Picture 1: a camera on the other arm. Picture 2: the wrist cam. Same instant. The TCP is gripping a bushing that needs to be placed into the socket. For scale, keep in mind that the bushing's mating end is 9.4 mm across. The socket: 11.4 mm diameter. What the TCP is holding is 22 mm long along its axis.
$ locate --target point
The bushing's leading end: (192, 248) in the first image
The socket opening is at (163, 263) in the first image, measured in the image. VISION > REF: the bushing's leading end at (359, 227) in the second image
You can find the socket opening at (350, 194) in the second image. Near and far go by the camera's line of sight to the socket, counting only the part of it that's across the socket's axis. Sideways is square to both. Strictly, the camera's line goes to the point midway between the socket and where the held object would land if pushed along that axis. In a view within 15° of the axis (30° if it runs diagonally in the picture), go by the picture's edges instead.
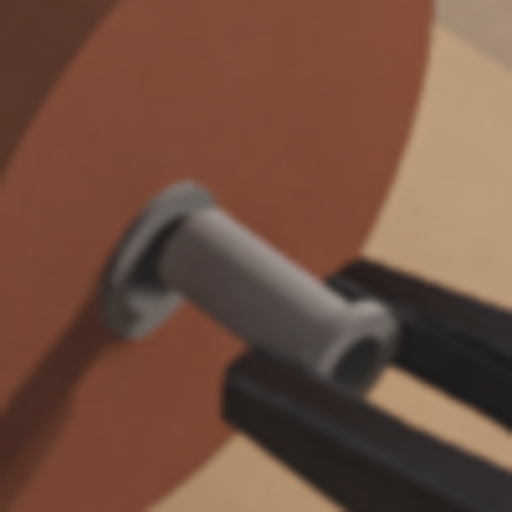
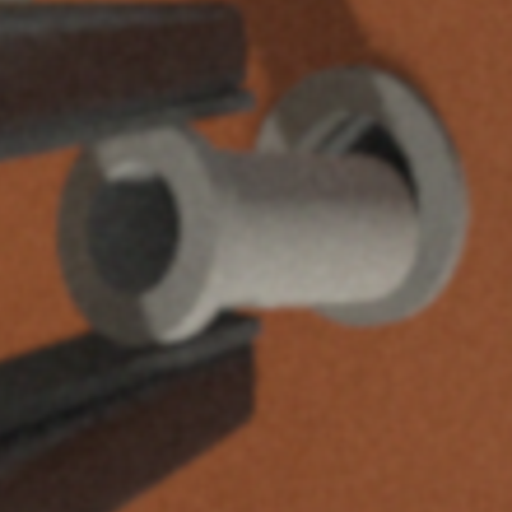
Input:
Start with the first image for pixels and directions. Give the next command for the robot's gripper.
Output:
Swing the bushing's tail end 4.5° up in the image and 4.4° away from the camera, pivoting on its tip. Move the bushing 2.9 mm down in the image. Then slide it straight in.
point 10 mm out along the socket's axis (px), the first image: (240, 311)
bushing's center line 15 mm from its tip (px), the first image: (299, 327)
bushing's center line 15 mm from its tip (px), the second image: (215, 228)
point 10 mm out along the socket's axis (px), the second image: (258, 210)
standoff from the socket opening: 2.1 mm
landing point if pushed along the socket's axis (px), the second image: (378, 224)
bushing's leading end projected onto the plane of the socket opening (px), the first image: (176, 238)
